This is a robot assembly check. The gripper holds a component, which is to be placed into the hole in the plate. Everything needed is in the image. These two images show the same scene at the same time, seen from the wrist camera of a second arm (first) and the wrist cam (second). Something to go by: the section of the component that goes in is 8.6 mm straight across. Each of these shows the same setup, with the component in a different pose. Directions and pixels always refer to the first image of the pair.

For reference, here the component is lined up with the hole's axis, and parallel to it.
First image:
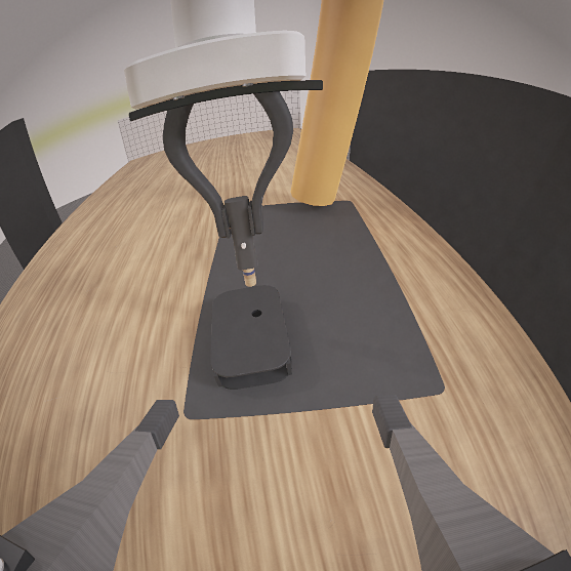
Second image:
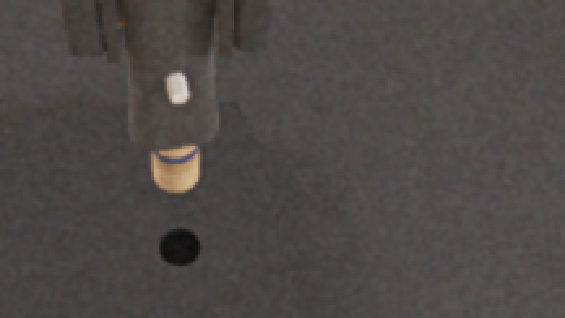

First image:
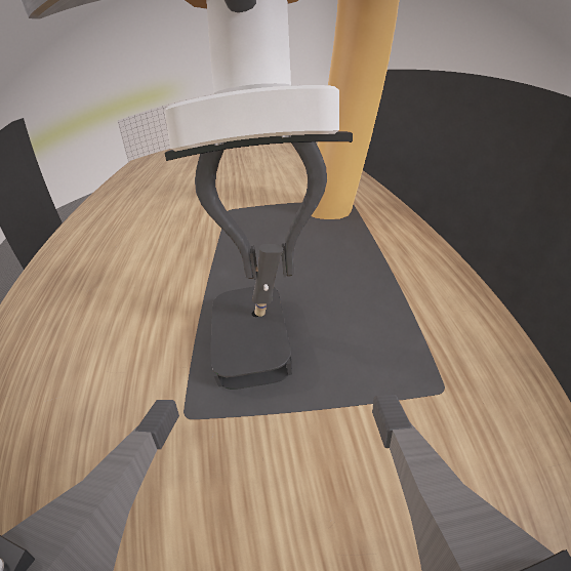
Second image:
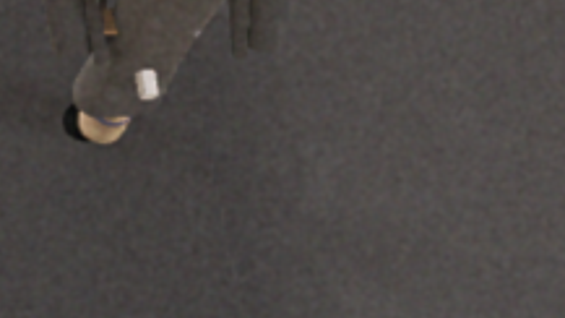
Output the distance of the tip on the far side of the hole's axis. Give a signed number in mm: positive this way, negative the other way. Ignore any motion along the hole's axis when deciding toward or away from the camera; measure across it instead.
-1.9

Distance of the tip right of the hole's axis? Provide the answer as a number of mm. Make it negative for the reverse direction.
2.7

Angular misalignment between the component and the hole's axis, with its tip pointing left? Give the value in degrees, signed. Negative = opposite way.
12

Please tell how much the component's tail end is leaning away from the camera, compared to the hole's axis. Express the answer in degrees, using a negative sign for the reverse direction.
-11
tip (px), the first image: x=259, y=312
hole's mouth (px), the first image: x=256, y=313

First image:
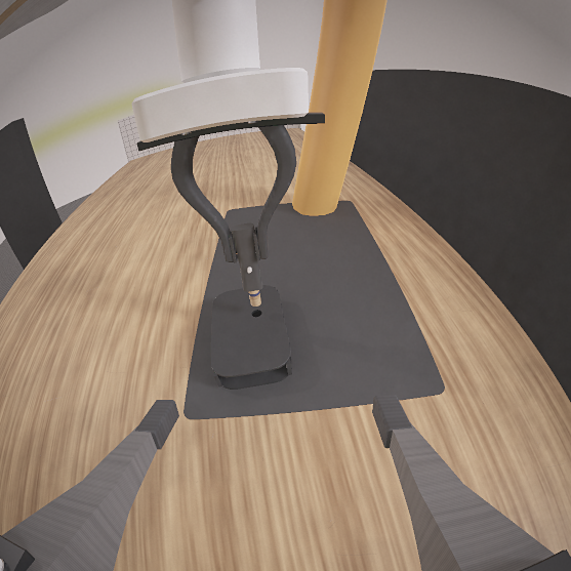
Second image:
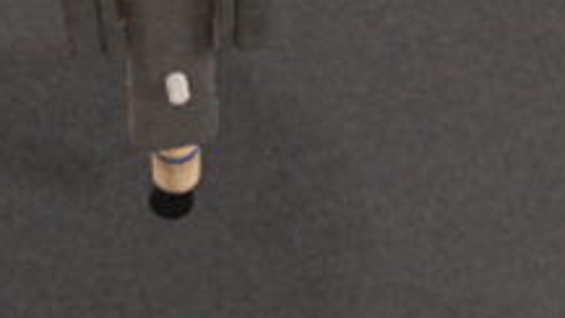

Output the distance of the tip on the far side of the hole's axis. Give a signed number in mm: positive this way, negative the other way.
-0.8

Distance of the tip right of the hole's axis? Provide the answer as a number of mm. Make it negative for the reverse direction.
1.1

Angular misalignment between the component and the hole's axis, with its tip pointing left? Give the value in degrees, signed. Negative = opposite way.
0

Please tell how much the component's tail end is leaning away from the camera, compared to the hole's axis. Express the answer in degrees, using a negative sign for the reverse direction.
0
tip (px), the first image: x=256, y=303
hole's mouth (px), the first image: x=256, y=313
